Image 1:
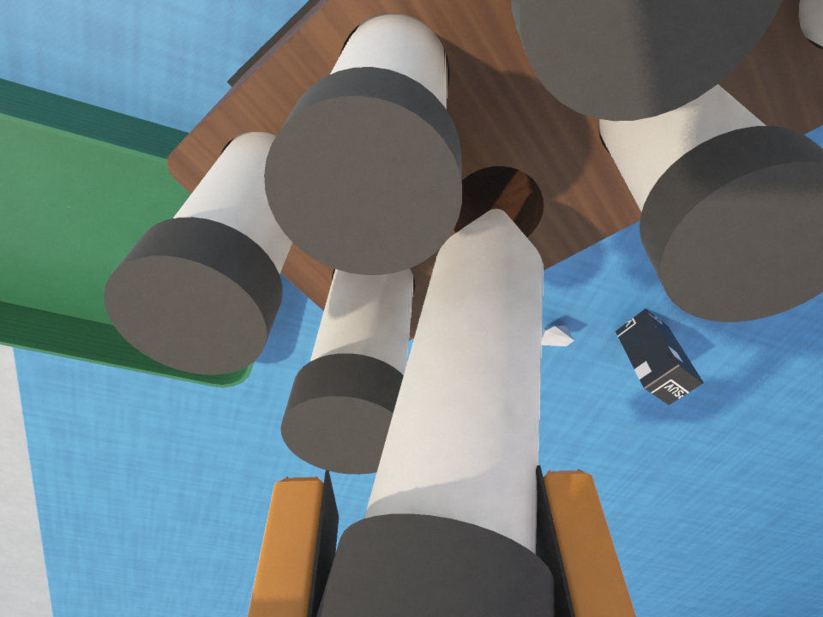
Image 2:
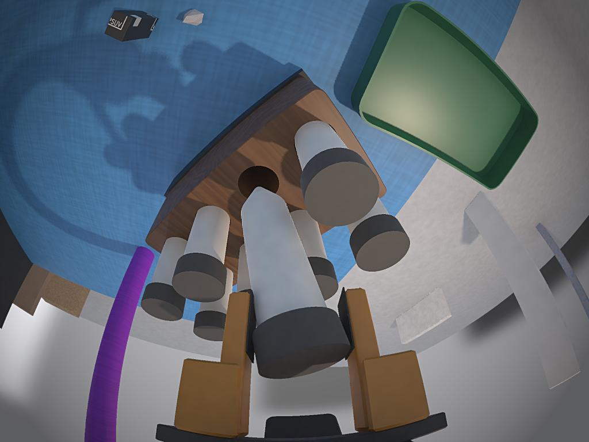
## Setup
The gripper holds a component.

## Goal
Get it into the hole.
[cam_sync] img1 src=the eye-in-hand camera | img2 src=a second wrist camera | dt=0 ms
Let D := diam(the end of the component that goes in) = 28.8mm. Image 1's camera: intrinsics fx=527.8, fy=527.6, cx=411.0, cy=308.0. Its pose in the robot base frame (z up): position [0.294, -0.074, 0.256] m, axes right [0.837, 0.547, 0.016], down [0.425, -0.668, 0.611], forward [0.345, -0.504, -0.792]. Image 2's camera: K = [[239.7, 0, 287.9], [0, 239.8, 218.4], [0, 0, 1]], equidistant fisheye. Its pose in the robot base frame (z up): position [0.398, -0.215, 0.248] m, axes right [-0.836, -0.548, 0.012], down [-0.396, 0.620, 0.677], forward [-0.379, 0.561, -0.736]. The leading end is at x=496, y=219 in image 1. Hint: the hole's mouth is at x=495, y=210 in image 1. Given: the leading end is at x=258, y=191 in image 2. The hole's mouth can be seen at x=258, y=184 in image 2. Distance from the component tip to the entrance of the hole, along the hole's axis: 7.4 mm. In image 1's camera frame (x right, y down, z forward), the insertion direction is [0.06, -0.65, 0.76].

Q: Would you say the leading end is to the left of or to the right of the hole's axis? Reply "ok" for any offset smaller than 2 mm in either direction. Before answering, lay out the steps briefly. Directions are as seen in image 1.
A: Leading end at x=496, y=219, hole at x=495, y=210
Gap along the axis ≈ 7.4 mm
Pushed straight in, it lands at x=494, y=206
Its miss has a component of 0.2 px to the left
Scale that way ≈ 3.21 px/mm
Offset = 0.2 / 3.21 = 0.1 mm
Answer: ok
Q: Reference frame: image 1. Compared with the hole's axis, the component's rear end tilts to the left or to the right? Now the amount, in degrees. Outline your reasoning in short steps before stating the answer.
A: Leading end at x=496, y=219
50 mm back along its center line: x=479, y=332
If it were straight, that would be at x=510, y=331
The difference has a component of 31.4 px to the left
At about 4.3 px/mm, that's 31.4 / 4.3 = 7.3 mm
Its rear end leans asin(7.3 / 50) = 8° that way, so its leading end points to the right
Answer: Left, 8°
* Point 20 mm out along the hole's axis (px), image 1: x=499, y=245
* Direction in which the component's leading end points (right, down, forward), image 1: [0.20, -0.66, 0.72]
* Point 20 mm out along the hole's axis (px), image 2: x=258, y=199
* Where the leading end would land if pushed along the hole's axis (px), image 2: x=259, y=185
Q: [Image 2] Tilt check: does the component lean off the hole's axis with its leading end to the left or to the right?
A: Left
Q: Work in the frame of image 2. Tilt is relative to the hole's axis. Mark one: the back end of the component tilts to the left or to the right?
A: right
